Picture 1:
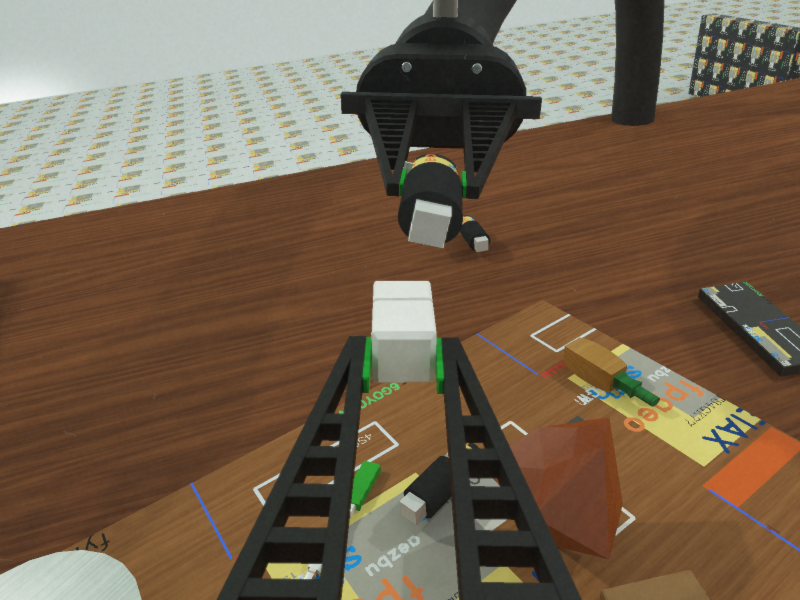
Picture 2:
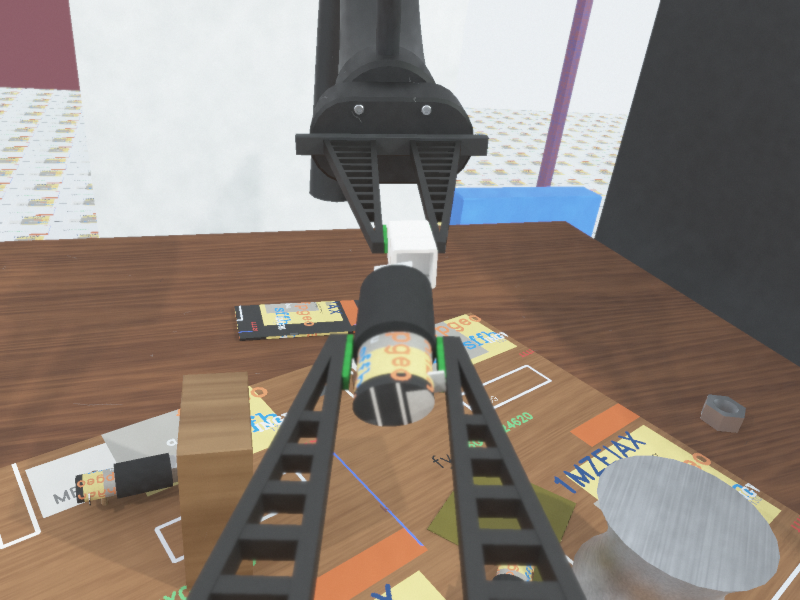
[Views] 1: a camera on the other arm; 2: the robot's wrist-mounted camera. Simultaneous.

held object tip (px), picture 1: (429, 229)
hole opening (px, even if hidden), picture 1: (401, 305)
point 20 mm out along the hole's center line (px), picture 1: (400, 268)
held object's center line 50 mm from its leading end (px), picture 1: (434, 171)
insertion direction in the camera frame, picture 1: [0.02, 0.51, -0.86]
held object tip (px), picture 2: (396, 279)
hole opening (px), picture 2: (414, 269)
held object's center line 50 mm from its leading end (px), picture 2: (393, 397)
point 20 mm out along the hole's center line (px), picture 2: (422, 301)
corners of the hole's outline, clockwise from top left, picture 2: (396, 253), (433, 252), (431, 285), (396, 285)
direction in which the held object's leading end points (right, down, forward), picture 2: [0.01, -0.51, 0.86]
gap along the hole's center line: 25 mm
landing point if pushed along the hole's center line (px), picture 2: (389, 241)
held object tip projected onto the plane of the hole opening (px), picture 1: (435, 270)
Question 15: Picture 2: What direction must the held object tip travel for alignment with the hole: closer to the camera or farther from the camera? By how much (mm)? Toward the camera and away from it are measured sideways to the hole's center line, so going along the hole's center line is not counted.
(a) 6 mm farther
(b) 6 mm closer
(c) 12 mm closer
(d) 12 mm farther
d
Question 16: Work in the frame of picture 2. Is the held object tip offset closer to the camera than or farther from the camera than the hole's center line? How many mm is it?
closer, 12 mm
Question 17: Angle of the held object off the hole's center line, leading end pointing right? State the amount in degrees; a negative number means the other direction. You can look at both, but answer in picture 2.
5
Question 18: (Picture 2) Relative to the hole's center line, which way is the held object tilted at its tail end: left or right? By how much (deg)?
left, 5°
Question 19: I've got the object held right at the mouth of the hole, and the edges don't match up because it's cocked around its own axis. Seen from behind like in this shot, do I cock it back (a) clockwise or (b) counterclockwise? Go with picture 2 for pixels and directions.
a
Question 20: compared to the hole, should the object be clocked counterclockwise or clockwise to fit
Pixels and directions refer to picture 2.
clockwise
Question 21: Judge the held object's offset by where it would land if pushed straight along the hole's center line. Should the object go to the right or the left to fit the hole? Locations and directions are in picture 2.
It should go to the right.
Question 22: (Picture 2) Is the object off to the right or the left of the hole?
It's off to the left.
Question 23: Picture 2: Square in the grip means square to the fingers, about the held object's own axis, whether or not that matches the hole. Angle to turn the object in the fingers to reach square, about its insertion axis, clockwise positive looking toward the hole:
+10°
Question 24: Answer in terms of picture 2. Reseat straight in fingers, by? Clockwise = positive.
+10°
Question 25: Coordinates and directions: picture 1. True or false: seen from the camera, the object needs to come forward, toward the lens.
False
